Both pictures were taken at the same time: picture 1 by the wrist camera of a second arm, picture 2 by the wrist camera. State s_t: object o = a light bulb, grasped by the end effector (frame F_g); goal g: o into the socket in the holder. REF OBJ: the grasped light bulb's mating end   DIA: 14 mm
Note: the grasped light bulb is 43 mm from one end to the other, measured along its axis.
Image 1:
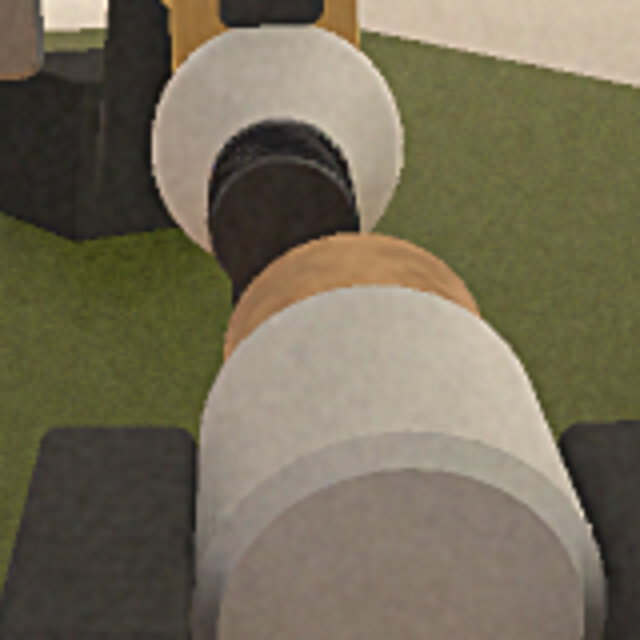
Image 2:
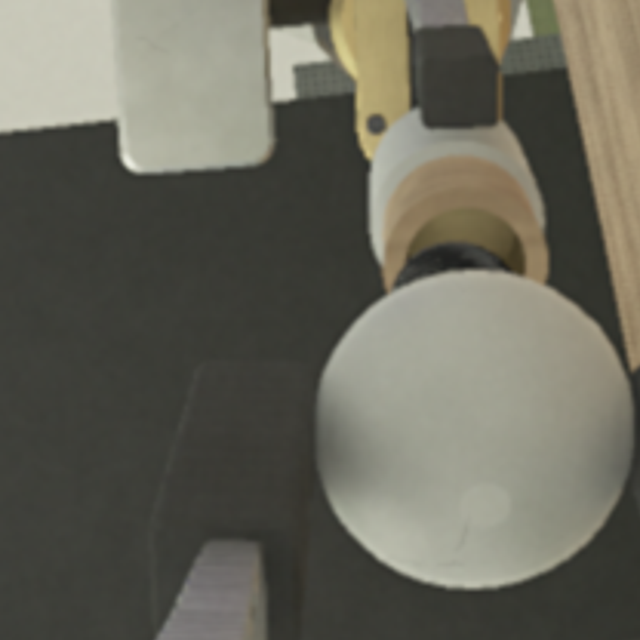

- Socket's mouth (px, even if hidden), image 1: [355, 358]
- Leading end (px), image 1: [283, 230]
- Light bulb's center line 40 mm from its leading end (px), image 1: [275, 124]
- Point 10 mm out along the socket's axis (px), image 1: [348, 314]
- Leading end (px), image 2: [454, 301]
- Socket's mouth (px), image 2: [465, 265]
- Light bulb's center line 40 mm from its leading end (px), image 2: [482, 484]
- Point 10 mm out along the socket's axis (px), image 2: [471, 294]
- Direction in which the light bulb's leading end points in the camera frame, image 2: [0.01, -0.16, 0.99]
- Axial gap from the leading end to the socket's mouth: 25.1 mm
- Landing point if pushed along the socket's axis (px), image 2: [442, 228]
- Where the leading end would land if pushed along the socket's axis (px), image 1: [291, 326]

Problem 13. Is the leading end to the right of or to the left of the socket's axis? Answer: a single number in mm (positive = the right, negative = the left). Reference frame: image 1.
-4.5

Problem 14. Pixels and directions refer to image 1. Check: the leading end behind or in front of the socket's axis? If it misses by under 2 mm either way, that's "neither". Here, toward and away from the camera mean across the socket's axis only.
In front

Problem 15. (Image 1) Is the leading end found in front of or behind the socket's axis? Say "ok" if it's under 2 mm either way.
In front
